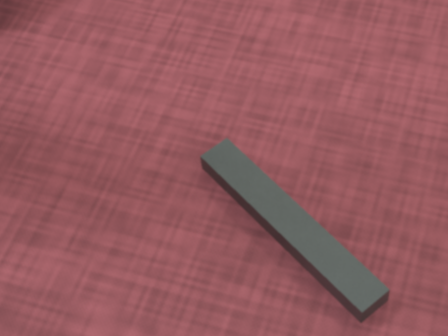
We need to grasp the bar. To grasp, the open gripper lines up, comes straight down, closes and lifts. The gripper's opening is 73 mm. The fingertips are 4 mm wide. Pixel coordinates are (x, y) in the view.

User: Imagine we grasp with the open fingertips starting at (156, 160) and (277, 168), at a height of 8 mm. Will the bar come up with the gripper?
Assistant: No.
